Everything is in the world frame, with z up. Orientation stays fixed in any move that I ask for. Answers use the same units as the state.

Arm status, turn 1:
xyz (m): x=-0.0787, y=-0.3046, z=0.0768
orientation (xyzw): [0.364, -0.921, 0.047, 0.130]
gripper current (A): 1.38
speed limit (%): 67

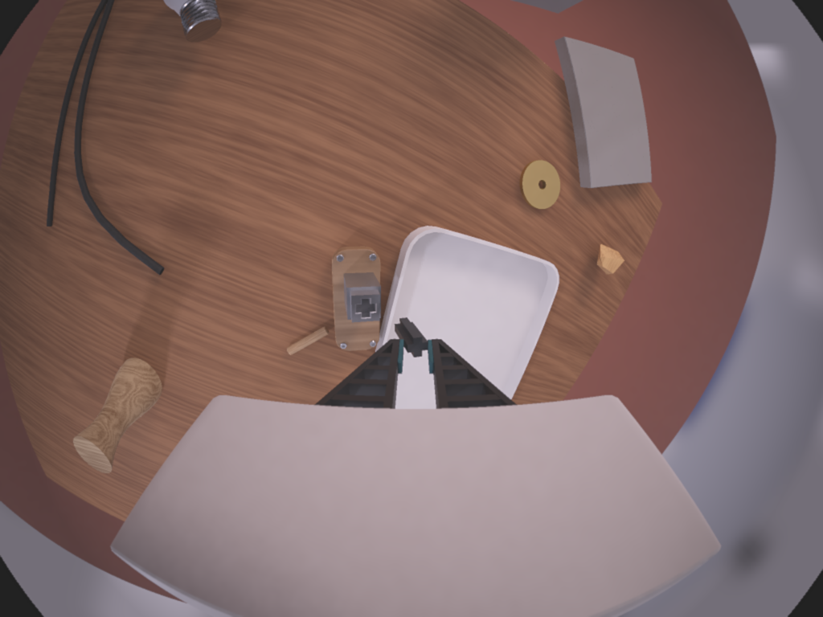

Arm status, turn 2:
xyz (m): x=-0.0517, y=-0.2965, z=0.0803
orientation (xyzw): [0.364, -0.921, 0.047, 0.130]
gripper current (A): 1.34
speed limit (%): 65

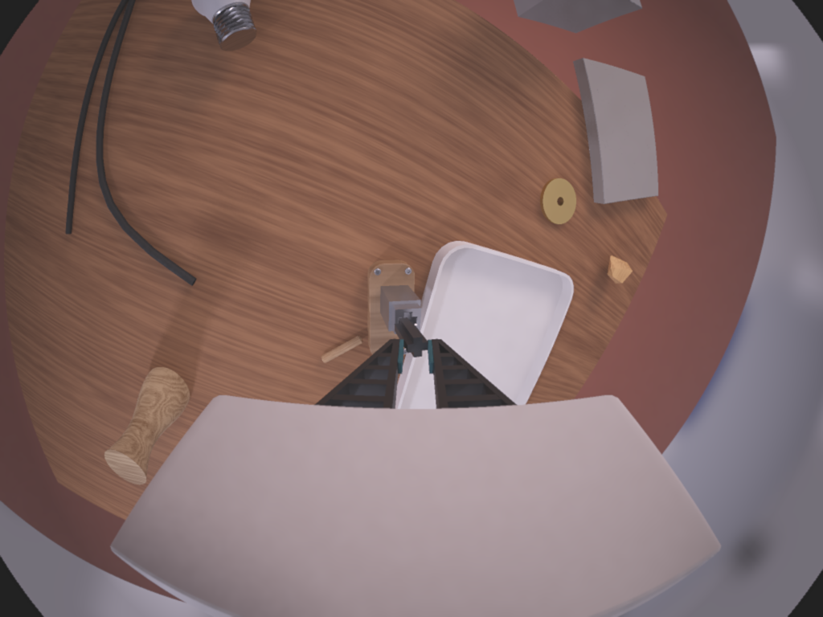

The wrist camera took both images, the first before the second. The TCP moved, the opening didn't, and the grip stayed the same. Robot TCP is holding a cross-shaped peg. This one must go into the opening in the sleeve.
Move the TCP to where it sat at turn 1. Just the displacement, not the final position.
x=-0.0270, y=-0.0081, z=-0.0035
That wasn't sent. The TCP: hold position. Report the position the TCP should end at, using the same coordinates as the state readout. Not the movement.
x=-0.0517, y=-0.2965, z=0.0803
